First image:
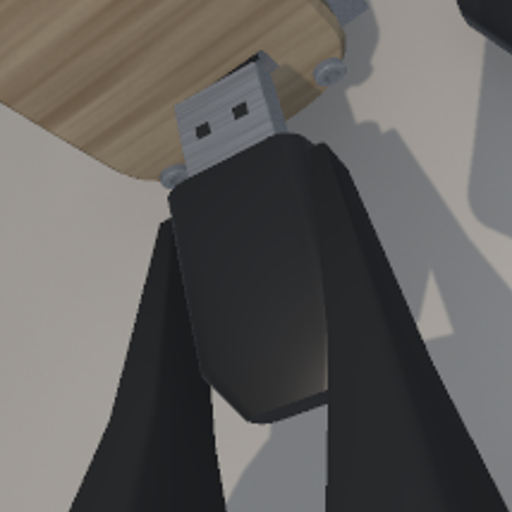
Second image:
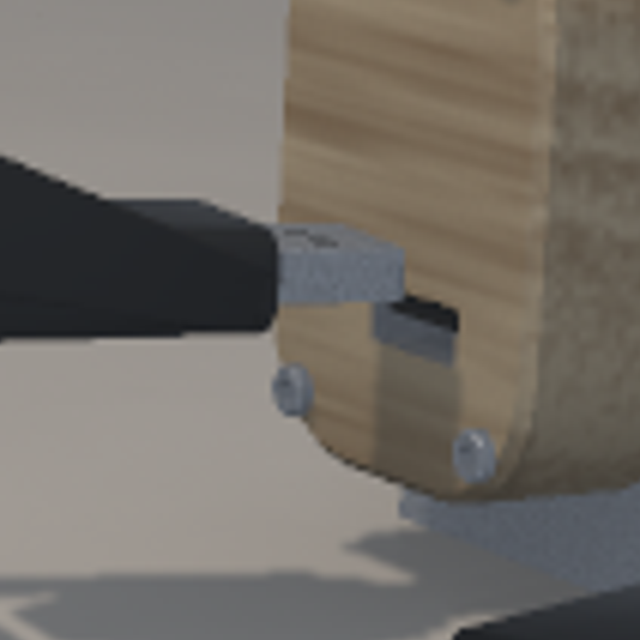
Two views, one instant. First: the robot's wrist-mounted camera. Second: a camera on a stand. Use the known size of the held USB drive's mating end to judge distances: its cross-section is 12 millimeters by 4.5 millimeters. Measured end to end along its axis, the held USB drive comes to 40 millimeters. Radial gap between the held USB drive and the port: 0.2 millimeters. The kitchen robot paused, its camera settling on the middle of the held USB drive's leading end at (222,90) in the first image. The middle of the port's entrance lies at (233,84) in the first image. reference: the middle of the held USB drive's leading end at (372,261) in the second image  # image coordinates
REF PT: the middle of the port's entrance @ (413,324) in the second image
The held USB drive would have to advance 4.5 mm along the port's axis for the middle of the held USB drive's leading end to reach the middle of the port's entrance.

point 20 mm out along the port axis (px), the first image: (285,205)
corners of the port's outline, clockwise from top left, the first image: (185,102), (261,49), (280,66), (205,117)
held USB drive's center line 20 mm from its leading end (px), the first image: (257,233)
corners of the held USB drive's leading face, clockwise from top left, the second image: (341,222), (406,247), (404,302), (338,275)
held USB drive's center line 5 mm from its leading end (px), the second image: (315,263)
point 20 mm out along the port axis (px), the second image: (200,337)
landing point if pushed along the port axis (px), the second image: (419,259)
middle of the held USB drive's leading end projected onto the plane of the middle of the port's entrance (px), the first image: (211,65)

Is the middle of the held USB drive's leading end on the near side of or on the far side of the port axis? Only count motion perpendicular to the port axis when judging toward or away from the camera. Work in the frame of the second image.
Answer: near side

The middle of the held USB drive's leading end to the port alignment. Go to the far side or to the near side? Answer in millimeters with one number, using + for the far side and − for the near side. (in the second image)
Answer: 1.4

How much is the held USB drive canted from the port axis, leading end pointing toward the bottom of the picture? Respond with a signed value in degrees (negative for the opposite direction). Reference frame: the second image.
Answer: 1

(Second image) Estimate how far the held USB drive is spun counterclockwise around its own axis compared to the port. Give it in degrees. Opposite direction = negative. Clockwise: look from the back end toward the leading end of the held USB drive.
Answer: 0

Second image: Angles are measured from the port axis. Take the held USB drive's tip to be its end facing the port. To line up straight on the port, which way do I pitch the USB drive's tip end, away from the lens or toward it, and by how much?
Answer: Away from the lens, 7°

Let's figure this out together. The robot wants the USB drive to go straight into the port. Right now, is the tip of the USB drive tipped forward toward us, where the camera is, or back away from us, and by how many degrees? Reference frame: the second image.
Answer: Forward toward us, 7 degrees.

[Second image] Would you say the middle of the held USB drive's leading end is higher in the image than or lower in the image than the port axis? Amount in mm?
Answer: 5.4 mm higher

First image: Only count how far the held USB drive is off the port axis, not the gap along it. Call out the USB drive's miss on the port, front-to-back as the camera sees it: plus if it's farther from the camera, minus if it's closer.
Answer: -5.3 mm

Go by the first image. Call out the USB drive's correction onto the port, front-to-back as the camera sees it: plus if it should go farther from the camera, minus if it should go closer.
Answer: +5.3 mm
